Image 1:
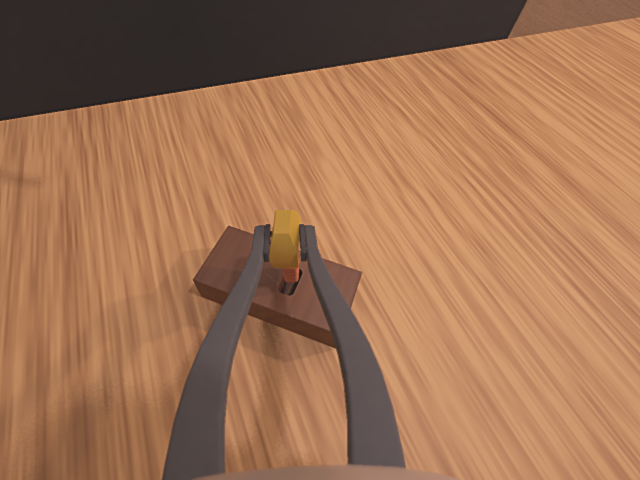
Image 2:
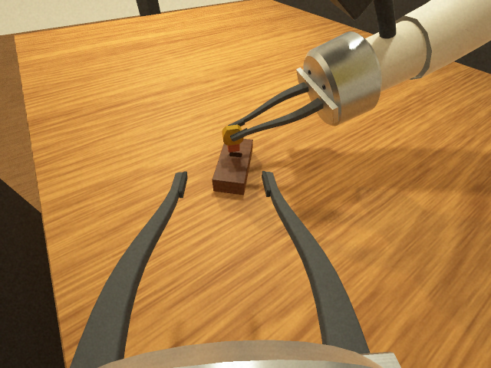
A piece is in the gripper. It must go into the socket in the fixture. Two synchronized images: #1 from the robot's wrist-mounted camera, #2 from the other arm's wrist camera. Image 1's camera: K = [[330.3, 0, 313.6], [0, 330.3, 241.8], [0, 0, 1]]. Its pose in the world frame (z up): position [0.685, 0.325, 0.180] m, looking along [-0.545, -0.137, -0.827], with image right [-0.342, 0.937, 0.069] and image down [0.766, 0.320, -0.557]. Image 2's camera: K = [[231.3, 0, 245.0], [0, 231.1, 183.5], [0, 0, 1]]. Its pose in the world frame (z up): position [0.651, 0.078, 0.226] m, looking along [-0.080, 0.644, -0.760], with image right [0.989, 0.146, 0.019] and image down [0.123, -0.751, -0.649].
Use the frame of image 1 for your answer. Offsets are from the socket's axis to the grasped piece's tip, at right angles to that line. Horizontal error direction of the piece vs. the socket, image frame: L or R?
R
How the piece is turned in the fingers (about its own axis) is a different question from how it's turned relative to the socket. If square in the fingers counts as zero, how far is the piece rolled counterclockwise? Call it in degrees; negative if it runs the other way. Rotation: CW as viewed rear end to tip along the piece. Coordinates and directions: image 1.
-5
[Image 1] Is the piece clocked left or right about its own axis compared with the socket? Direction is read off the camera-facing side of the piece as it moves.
right
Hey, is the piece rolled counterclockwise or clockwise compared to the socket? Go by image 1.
counterclockwise
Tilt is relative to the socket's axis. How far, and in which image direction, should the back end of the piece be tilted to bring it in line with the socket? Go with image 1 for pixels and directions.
7° to the right
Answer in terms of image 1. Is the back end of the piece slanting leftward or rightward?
It slants leftward.
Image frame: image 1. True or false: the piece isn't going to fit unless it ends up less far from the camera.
True
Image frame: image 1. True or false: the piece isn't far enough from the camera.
False
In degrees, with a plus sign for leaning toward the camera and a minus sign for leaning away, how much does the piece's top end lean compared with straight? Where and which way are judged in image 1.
-3°
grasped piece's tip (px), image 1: (292, 270)
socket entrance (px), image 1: (290, 280)
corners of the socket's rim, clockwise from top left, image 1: (288, 265), (303, 270), (292, 297), (276, 291)
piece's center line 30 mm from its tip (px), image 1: (284, 233)
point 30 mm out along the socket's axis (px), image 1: (291, 249)
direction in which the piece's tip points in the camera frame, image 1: [0.06, 0.60, 0.80]
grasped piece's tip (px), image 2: (233, 149)
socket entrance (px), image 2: (235, 154)
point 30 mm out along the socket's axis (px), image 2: (235, 135)
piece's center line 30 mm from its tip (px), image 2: (232, 132)
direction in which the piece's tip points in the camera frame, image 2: [0.01, 0.54, 0.84]
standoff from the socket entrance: 8 mm
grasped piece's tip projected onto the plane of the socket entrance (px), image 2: (234, 154)
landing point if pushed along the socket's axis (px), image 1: (292, 277)
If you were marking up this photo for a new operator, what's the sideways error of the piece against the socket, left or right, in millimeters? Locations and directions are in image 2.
Left, 2 mm
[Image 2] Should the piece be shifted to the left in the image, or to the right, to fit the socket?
It should be shifted to the right.
